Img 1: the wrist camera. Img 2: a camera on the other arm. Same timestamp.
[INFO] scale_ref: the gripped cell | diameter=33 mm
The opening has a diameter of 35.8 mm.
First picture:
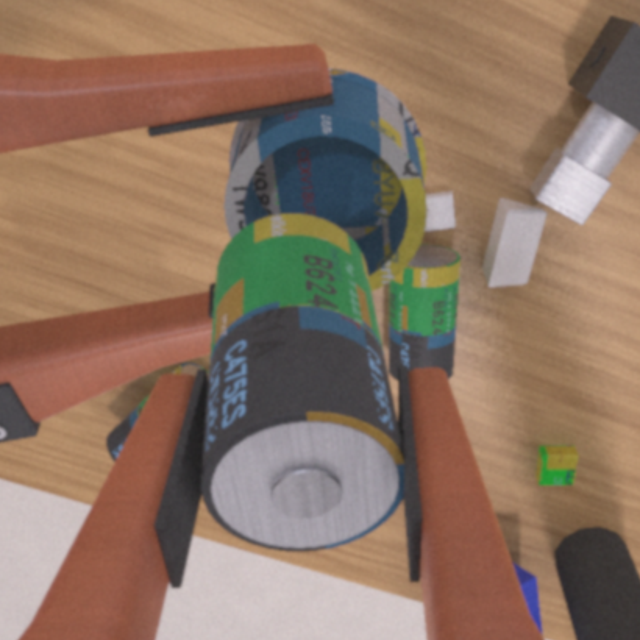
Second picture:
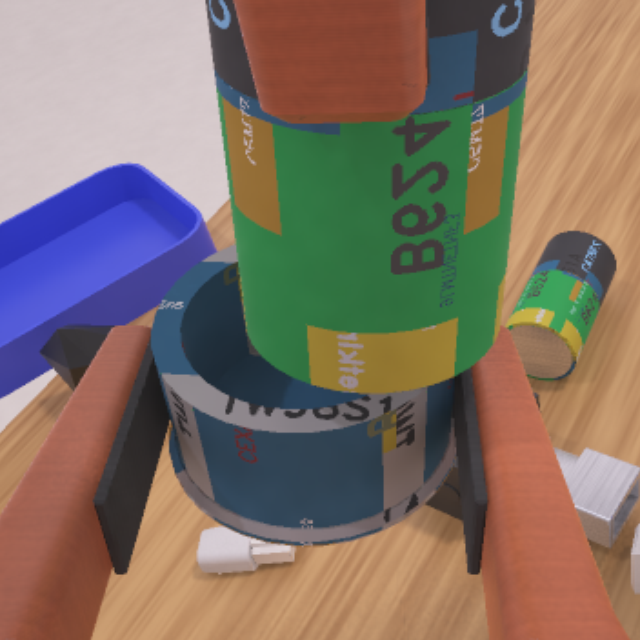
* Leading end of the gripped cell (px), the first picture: [292, 281]
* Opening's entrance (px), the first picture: [326, 216]
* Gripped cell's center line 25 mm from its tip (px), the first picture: [297, 351]
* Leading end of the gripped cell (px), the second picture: [373, 313]
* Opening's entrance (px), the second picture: [305, 319]
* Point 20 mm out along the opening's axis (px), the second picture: [294, 200]
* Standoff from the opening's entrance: 8.6 mm
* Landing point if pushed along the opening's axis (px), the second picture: [374, 361]
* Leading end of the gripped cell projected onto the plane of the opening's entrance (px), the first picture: [294, 260]

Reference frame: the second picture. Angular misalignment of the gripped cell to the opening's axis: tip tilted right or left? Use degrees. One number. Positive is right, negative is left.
-1

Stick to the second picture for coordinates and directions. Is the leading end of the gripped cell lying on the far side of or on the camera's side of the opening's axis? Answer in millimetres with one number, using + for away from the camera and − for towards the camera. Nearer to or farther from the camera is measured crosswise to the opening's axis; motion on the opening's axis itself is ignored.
-9.6

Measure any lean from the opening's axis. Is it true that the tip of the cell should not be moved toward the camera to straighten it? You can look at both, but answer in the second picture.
Yes

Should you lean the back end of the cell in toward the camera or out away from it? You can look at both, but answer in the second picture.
toward
